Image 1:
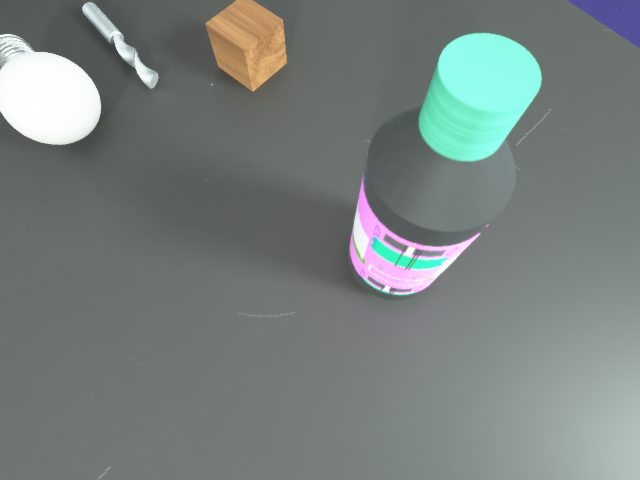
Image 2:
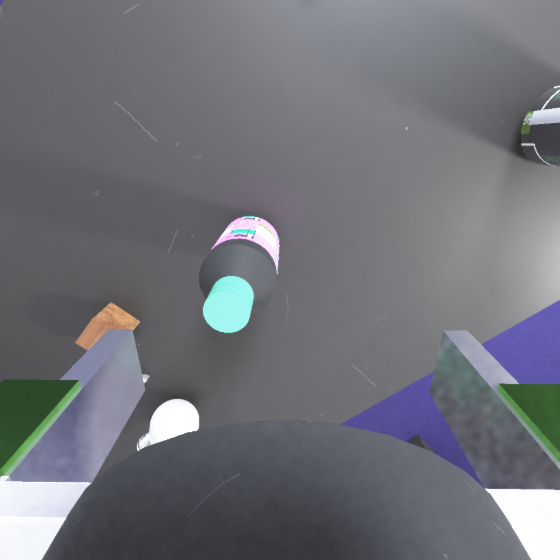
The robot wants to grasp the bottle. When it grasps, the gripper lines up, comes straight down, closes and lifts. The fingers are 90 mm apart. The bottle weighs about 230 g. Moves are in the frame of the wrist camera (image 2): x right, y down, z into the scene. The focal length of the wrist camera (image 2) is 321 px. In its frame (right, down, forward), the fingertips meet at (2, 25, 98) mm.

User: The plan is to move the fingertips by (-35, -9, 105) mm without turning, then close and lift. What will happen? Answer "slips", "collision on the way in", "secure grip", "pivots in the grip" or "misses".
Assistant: secure grip
